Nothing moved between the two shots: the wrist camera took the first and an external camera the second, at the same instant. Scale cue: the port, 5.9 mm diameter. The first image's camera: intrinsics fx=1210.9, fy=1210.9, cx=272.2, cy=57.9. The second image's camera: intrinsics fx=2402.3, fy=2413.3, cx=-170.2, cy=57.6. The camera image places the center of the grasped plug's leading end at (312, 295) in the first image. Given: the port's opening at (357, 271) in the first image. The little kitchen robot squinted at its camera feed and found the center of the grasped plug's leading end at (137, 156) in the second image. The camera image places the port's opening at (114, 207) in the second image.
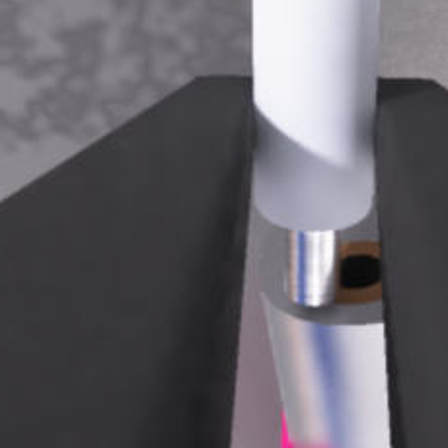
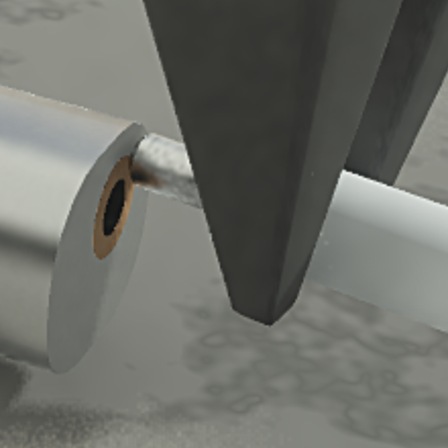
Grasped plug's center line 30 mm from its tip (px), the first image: (316, 13)
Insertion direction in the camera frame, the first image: [0.15, 0.89, 0.42]
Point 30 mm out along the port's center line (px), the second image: (410, 292)
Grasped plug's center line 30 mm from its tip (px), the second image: (417, 258)
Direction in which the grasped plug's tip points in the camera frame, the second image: [-0.80, -0.29, 0.52]
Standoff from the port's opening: 0.4 mm
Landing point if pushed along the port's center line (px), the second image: (134, 155)
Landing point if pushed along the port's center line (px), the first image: (313, 298)
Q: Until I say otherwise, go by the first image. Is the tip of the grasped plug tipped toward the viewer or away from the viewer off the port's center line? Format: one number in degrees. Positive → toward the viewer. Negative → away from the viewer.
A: -1
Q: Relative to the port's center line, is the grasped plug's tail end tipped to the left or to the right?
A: Right
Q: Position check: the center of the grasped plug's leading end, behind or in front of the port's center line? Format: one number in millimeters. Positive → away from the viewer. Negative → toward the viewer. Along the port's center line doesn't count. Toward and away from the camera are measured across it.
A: -3.4
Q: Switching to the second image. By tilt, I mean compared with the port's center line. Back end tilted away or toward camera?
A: toward
